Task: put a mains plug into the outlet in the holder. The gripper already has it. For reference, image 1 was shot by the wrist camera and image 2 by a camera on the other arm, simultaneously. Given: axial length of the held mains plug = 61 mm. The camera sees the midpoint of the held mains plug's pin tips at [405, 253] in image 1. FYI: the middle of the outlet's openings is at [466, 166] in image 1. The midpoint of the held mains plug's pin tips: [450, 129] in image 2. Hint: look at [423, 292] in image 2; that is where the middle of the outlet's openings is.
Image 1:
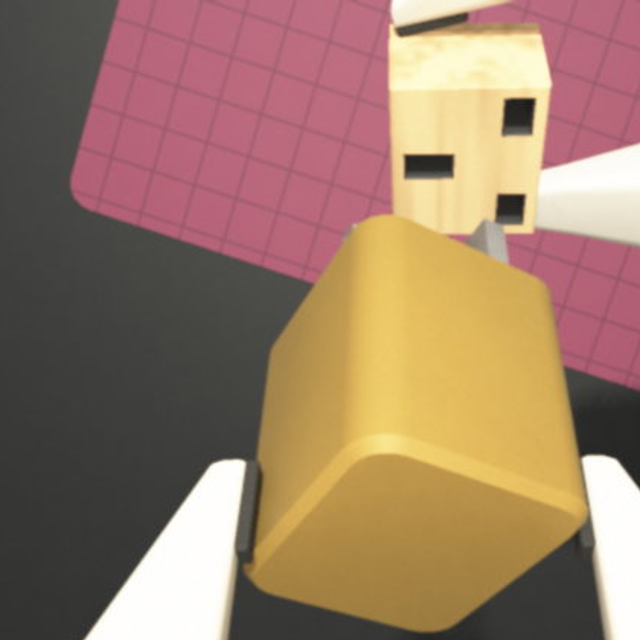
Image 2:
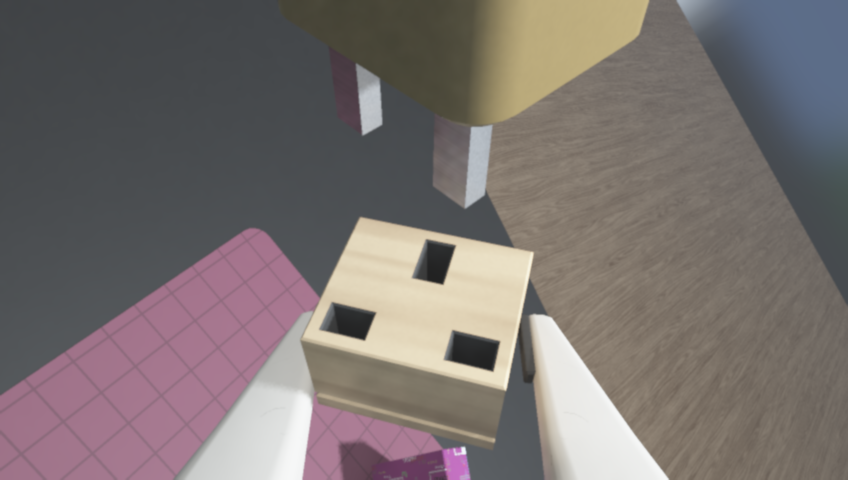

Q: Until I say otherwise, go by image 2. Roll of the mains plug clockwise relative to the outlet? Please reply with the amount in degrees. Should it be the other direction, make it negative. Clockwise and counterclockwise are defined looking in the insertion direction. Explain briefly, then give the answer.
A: Across its tip, its midline runs from [391, 91] to [518, 172]
Matched to the outlet, that would run from [366, 114] to [539, 144]
So it's rolled about 31° clockwise
Final answer: 31
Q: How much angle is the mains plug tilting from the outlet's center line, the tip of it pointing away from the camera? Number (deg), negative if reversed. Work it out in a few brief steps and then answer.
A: If it were straight, the mains plug would be seen about 53° from end-on
It's seen about 52° from end-on
Its back end leans 53 - 52 = 1° toward the camera, so its tip points away from the camera
Final answer: 1
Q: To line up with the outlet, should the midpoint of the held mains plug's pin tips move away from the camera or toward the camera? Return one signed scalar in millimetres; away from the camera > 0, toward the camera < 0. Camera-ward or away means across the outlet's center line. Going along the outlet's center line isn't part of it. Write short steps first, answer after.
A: Image 2: tip at [450, 129], outlet at [423, 292]
Image 1: tip at [405, 253], outlet at [466, 166]
Let g be the gap along the axis, d the offset away from image 2's camera, and s the offset to the right in image 2
s ≈ 3.9 mm
In image 2 it looks 25.8 mm out along the axis: 0.6 g + 0.8 d - 0.02 s = 25.8
In image 1 it looks -12.2 mm across the axis (right is positive): -0.99 d - 0.13 s = -12.2
Solving: g = 27.4 mm, d = 11.8 mm
Final answer: -11.8
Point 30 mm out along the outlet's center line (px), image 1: [474, 266]
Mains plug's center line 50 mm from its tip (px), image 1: [408, 485]
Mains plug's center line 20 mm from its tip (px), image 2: [456, 8]
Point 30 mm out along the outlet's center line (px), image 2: [423, 165]
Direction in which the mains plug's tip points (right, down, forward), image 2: [0.00, 0.66, 0.75]
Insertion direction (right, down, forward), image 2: [0.00, 0.67, 0.74]
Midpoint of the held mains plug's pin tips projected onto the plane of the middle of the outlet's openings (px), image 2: [445, 243]
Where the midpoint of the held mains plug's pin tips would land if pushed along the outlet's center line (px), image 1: [404, 163]
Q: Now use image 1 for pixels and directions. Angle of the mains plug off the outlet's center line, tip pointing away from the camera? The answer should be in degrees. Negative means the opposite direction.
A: 0
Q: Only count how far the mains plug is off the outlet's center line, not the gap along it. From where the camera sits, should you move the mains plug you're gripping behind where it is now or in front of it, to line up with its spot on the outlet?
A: Behind
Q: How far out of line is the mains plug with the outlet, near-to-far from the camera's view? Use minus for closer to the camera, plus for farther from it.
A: -1.6 mm
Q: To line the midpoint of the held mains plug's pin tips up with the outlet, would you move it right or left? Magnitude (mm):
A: Right, 12.3 mm
